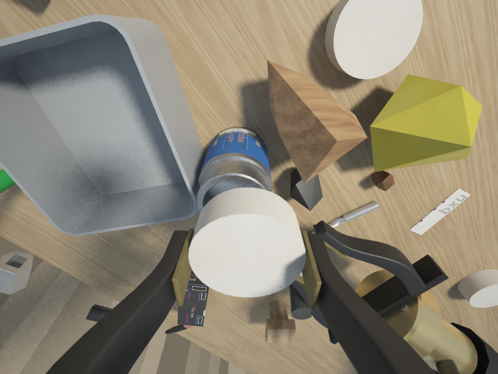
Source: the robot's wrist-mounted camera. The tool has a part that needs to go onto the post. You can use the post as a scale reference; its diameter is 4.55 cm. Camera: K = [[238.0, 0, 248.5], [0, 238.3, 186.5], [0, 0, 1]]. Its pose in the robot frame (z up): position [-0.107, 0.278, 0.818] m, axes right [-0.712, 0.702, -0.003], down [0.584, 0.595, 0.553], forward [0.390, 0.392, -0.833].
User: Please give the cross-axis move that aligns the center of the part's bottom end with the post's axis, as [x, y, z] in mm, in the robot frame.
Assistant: [10.9, -1.6, 0.0]
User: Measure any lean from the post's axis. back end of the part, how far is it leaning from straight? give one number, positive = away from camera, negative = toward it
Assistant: -3°
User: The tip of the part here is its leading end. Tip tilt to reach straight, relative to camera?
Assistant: 3° toward the camera.
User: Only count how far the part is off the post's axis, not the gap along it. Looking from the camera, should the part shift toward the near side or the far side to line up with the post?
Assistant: Far side
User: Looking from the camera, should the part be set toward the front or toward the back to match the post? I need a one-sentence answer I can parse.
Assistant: It should be set toward the back.
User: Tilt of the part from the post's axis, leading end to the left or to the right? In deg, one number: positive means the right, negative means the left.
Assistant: 1
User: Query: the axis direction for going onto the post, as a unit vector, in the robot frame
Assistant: [0.00, 0.00, -1.00]
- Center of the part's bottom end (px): x=247, y=230
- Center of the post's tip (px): x=233, y=206
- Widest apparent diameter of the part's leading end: 100 px
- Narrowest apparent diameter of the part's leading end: 77 px
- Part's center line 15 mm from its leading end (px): x=247, y=252
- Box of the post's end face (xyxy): [197, 175, 269, 232]
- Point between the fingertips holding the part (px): x=247, y=241
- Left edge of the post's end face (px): x=197, y=204
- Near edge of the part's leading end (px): x=251, y=187
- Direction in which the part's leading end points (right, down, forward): [0.01, -0.51, 0.86]
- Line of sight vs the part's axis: 41°
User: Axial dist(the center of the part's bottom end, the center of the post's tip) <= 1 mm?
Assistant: No
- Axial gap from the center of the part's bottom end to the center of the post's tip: 27.2 mm
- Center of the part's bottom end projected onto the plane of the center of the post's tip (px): x=248, y=197
